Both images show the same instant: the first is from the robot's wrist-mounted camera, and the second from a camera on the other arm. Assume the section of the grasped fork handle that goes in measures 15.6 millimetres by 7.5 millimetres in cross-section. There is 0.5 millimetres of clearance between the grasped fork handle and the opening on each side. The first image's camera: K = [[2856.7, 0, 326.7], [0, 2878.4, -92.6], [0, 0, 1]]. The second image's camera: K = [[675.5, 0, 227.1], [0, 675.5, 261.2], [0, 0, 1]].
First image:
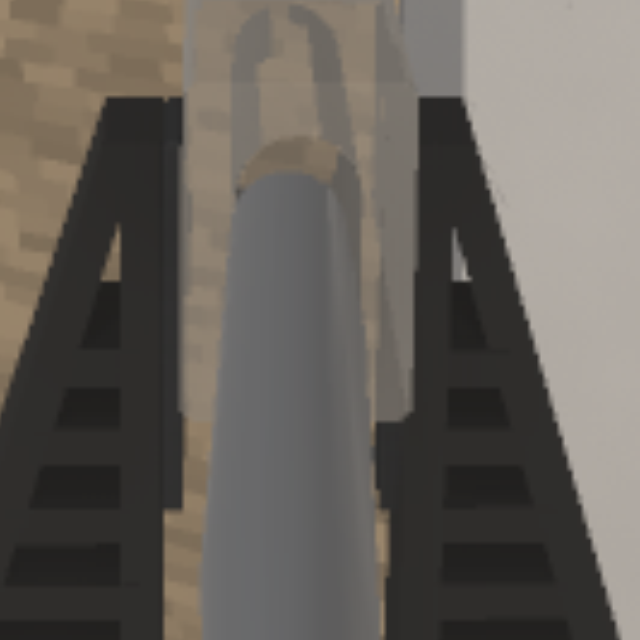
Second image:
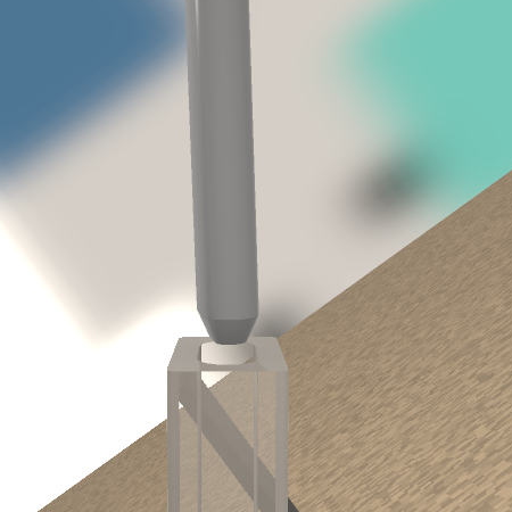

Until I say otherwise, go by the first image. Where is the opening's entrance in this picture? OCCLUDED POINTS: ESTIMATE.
(298, 254)

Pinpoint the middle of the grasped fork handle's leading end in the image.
(299, 263)

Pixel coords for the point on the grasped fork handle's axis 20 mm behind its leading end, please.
(297, 377)

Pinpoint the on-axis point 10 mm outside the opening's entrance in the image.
(303, 307)

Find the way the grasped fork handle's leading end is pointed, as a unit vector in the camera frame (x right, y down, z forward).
[0.00, -0.22, 0.98]

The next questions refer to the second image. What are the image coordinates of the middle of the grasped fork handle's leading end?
(227, 338)

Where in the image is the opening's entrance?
(227, 351)

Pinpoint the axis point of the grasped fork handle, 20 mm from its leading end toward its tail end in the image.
(222, 201)

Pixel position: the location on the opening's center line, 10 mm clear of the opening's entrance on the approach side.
(227, 283)

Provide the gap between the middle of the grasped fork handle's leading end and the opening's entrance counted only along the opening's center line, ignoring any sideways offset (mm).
1.9

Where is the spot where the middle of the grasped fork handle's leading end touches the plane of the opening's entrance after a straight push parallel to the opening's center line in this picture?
(227, 351)

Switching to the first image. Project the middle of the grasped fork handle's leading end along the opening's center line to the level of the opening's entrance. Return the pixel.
(298, 253)

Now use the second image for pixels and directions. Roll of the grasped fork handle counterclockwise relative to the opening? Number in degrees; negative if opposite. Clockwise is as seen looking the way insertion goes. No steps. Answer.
11

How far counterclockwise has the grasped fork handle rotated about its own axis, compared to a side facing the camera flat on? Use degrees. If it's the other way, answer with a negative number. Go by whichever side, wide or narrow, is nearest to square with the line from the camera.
11

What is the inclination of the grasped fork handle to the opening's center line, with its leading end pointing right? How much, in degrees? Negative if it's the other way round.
2

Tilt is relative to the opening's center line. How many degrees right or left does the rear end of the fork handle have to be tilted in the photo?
2° right.
